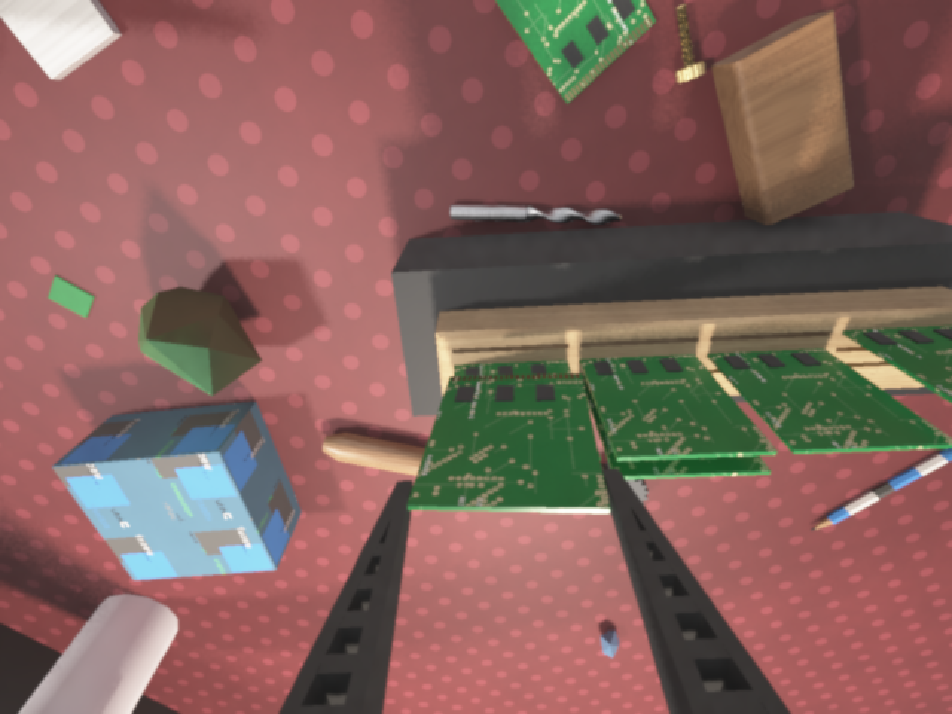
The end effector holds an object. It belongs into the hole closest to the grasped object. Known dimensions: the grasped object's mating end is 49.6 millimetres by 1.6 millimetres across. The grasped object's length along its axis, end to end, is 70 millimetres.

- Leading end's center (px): (514, 376)
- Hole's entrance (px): (510, 348)
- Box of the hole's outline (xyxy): [452, 343, 569, 353]
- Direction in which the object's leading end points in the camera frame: [0.10, -0.43, 0.90]
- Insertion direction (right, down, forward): [0.01, -0.48, 0.88]
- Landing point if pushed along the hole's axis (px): (510, 344)
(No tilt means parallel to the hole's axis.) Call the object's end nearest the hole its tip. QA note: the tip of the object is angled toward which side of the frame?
Right
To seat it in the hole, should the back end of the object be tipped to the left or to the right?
right
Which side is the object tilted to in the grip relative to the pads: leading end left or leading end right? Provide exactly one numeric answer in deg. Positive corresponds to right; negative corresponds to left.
5.2
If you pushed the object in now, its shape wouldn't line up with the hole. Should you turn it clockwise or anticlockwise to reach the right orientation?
Turn it clockwise.
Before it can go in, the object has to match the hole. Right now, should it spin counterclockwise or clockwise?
clockwise
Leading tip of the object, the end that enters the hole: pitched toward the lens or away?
Away
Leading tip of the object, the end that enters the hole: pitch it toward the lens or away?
Toward the lens
